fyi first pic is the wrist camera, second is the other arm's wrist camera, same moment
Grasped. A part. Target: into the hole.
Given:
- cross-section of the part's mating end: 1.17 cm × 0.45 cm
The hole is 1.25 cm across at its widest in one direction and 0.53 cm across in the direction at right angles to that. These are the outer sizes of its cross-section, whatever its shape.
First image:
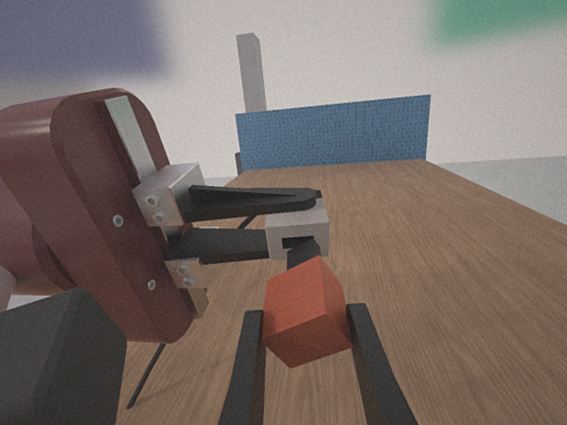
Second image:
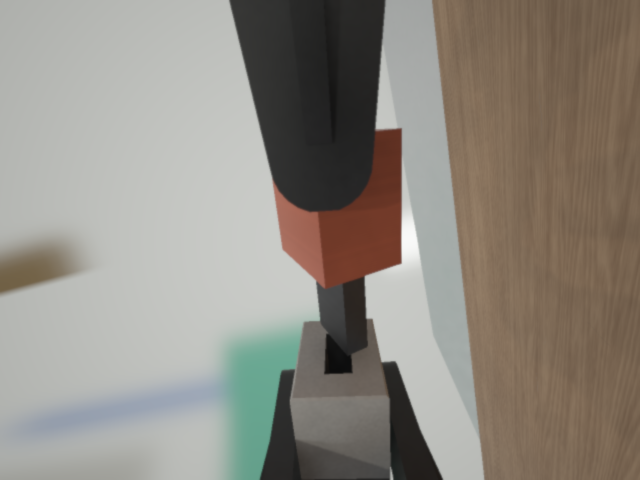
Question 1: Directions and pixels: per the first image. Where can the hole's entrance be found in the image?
[298, 242]
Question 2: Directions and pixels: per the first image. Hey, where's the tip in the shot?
[303, 248]
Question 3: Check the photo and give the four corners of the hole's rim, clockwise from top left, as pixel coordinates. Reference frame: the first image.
[281, 238], [314, 235], [314, 246], [282, 249]
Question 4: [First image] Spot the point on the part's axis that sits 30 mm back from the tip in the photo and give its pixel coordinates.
[305, 312]
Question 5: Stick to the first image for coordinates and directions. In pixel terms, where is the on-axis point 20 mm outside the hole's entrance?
[301, 279]
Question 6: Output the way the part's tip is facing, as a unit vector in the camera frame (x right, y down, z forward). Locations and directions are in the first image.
[0.04, -0.50, 0.86]
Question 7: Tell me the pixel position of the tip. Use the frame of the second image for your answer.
[342, 335]
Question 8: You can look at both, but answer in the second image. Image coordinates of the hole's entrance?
[338, 351]
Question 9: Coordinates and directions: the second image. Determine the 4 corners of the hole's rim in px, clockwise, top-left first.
[325, 333], [349, 332], [352, 373], [324, 374]
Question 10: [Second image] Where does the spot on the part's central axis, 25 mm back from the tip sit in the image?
[333, 221]
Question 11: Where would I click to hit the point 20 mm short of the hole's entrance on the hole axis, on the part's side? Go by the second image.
[331, 261]
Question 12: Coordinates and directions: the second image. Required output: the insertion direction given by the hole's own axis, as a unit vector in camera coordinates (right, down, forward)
[0.08, 0.95, 0.31]
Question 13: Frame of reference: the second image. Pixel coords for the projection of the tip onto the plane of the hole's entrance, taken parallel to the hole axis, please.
[343, 345]
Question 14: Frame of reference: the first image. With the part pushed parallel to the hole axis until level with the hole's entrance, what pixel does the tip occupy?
[303, 244]
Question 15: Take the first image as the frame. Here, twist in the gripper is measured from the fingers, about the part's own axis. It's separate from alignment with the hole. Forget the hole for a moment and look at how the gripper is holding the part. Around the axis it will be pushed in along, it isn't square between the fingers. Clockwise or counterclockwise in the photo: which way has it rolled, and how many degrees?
counterclockwise, 28 degrees
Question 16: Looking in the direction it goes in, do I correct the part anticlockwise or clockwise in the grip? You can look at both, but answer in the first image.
clockwise
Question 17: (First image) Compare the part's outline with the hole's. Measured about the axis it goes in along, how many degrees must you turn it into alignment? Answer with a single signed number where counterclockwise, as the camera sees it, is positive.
-28 degrees
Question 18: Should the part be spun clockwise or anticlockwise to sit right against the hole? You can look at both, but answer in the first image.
clockwise
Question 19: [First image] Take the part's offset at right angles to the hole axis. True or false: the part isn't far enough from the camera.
False
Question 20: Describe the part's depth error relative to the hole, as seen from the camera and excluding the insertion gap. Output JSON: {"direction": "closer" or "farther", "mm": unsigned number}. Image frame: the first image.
{"direction": "farther", "mm": 1}
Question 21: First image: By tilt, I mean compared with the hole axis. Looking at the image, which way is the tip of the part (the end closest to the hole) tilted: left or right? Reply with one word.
right
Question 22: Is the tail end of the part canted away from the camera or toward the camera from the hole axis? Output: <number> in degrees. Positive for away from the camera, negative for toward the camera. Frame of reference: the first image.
0
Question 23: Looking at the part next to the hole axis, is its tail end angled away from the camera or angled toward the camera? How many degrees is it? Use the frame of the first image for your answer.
0°
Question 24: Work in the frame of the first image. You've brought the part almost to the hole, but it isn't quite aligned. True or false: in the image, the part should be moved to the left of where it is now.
True
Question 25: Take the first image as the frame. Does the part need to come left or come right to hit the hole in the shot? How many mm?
Left, 2 mm
